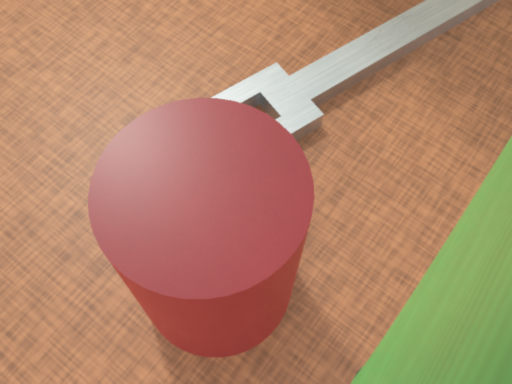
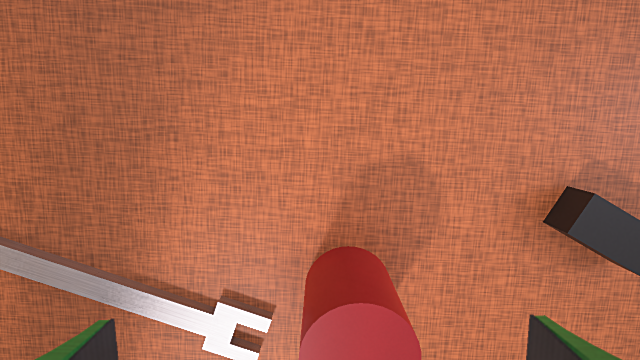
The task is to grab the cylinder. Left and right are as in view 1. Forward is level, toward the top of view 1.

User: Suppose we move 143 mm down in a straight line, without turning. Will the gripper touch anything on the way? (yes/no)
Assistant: no
